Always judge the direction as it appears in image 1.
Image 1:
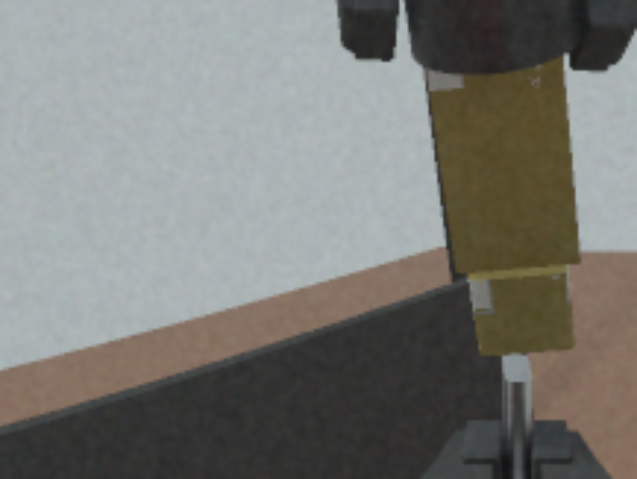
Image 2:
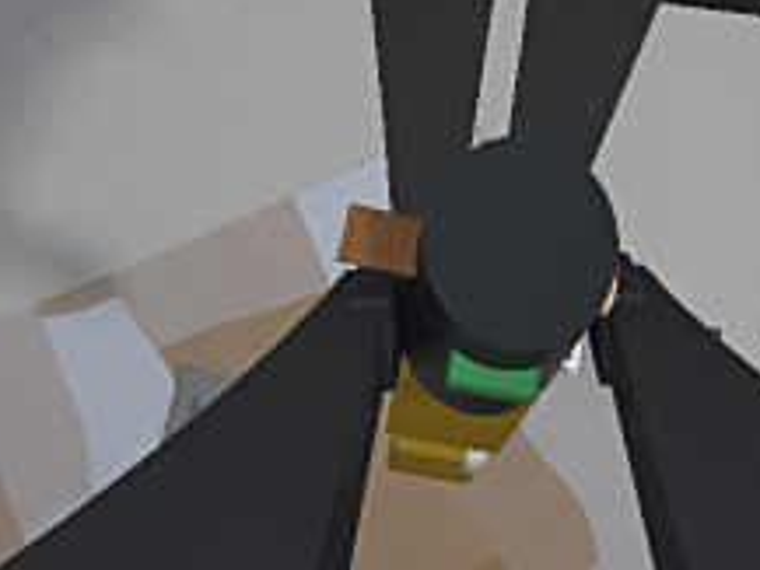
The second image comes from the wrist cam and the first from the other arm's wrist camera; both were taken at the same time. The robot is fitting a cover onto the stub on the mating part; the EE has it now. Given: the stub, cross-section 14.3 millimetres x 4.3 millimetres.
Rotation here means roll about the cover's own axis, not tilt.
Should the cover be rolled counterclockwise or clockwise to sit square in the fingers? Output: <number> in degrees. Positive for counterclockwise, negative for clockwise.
8

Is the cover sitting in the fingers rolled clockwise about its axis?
Yes
